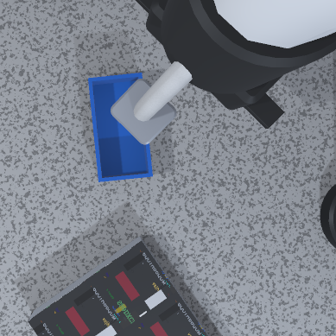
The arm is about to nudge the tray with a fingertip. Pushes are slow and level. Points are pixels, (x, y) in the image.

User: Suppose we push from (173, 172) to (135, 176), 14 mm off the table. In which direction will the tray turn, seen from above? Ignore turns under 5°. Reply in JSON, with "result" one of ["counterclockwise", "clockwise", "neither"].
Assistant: {"result": "clockwise"}
